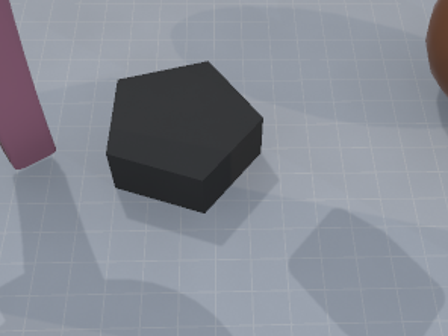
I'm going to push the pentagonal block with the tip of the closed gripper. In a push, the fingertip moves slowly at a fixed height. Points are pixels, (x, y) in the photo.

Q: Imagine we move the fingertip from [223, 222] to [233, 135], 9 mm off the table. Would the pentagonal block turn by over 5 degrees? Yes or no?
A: Yes
